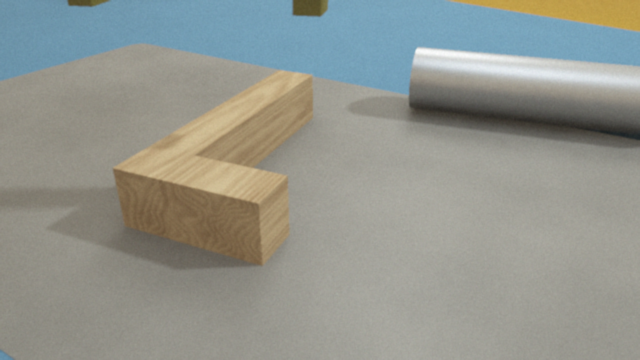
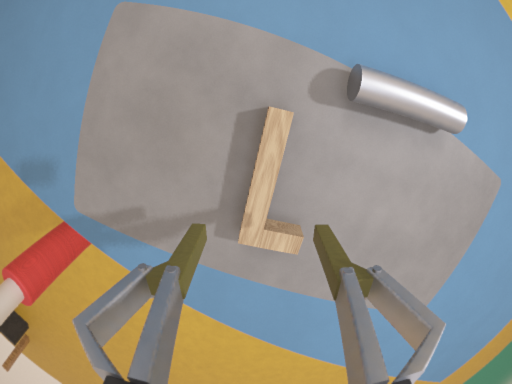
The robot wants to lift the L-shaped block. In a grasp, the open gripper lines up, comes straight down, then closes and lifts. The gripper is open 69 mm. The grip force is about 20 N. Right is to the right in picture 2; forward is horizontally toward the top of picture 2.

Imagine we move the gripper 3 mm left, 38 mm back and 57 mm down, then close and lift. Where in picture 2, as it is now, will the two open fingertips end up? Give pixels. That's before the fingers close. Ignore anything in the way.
(219, 238) and (294, 239)

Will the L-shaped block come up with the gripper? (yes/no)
no
